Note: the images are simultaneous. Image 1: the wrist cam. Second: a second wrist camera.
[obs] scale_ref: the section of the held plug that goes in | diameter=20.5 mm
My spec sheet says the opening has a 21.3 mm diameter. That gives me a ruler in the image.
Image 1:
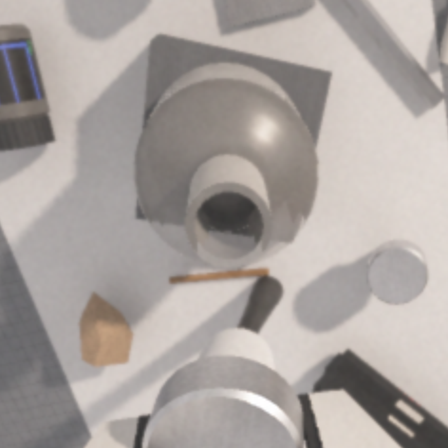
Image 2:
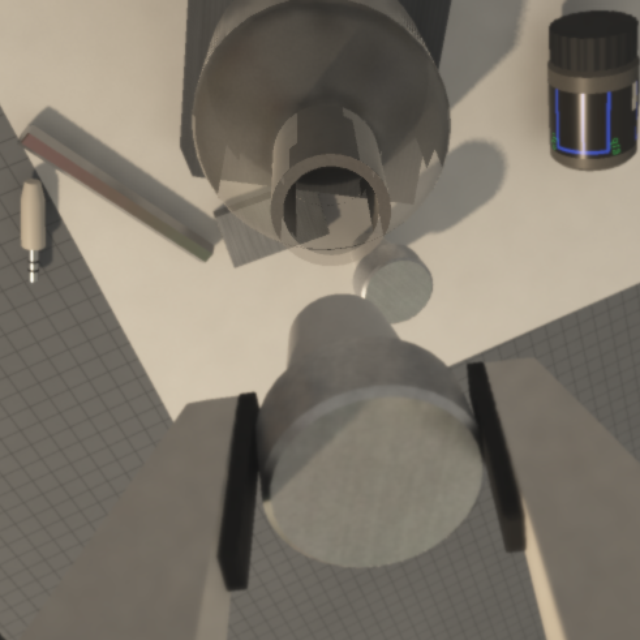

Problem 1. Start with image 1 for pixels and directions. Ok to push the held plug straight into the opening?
Not yet. Swing the held plug's tail end 5° right, pivoting on its tip. Shift the held plug 0.8 mm left and 7.9 mm towards the camera. Then guide it straight in.
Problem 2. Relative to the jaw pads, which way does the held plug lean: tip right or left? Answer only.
right
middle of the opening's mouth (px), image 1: (229, 226)
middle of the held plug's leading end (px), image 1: (237, 360)
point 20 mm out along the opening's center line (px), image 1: (229, 248)
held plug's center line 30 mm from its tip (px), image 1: (225, 438)
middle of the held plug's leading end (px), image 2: (339, 338)
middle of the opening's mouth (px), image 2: (331, 211)
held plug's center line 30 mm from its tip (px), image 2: (369, 453)
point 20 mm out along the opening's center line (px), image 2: (334, 249)
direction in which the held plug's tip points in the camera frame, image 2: [-0.21, -0.51, 0.83]
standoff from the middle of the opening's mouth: 70.5 mm
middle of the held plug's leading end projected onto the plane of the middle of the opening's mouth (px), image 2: (325, 178)
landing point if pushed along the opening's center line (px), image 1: (232, 251)
